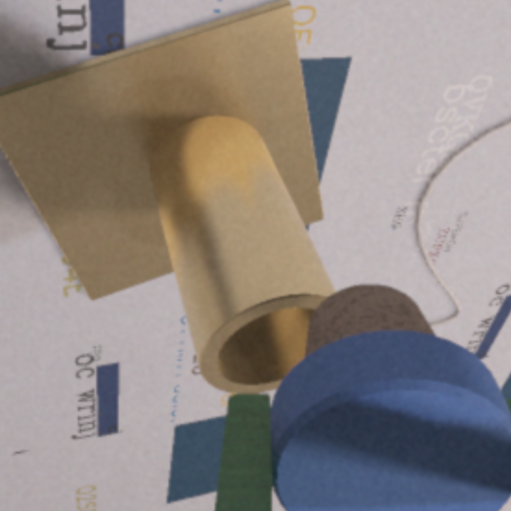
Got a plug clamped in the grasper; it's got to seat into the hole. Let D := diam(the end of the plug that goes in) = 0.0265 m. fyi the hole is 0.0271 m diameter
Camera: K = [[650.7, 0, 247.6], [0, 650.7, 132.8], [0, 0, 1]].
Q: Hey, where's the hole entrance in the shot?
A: (276, 348)
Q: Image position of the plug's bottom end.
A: (366, 330)
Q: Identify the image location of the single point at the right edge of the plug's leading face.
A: (422, 314)
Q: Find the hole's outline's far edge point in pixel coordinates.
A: (291, 375)
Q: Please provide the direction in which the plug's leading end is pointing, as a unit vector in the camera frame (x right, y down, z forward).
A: [0.02, -0.43, 0.90]
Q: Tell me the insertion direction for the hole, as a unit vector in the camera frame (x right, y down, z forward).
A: [-0.28, -0.60, 0.75]
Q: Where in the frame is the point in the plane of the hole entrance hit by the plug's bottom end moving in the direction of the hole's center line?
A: (337, 273)
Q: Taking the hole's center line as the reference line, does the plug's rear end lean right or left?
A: left
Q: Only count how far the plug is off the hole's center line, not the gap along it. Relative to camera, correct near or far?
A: Far
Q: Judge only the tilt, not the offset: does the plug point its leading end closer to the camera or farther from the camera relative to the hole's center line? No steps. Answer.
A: farther
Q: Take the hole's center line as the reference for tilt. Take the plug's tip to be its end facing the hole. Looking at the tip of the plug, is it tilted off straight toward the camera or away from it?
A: Away
